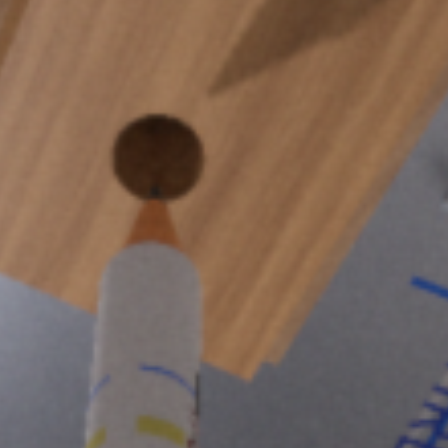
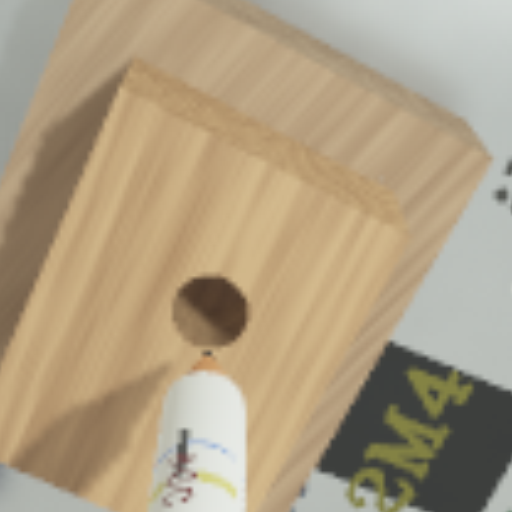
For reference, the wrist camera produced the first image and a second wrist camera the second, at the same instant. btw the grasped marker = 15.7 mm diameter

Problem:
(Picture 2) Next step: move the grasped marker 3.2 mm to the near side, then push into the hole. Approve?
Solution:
Yes. It's already straight, so go ahead.
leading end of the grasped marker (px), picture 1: x=156, y=189
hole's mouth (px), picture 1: x=158, y=159
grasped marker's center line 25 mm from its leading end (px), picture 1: x=152, y=266
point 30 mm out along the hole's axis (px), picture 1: x=154, y=244
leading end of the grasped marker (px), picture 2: x=208, y=354
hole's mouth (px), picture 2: x=210, y=312
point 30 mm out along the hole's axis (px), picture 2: x=206, y=360
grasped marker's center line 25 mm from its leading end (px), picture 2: x=204, y=397
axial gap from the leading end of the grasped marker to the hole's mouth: 17.6 mm
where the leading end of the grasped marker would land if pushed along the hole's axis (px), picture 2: x=210, y=326
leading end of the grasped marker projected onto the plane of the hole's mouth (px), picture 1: x=158, y=142
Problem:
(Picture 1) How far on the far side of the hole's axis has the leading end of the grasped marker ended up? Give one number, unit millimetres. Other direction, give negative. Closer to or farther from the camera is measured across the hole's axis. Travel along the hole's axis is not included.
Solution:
-3.2
